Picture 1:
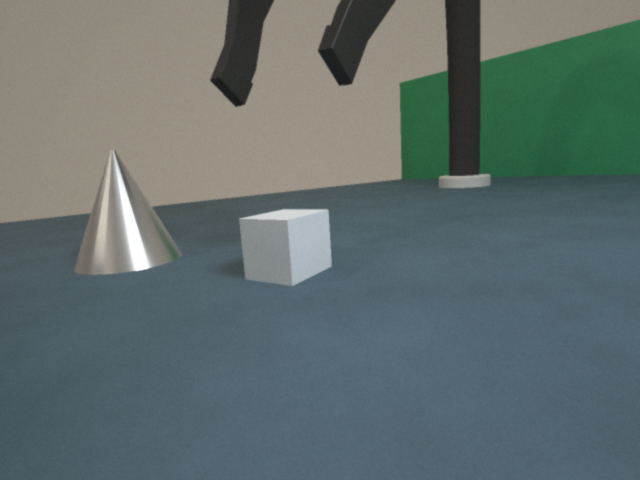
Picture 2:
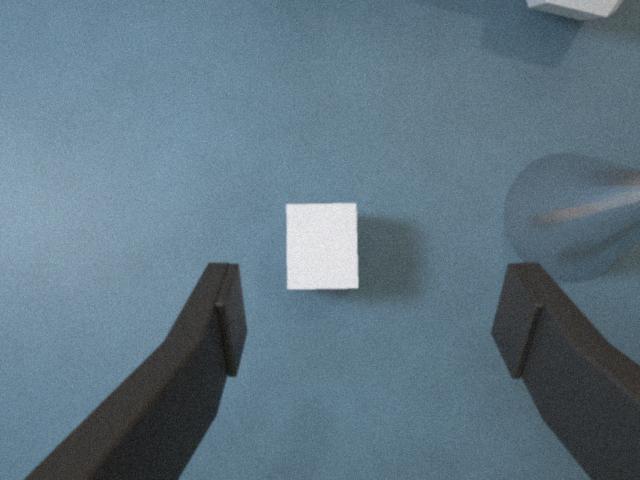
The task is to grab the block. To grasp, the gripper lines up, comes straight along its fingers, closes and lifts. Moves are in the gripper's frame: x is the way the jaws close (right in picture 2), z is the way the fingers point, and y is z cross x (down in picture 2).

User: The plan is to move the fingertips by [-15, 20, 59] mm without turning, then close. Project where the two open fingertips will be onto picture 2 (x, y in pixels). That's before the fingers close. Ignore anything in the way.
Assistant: [237, 247] and [400, 247]

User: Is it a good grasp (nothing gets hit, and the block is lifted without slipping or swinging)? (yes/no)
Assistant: no
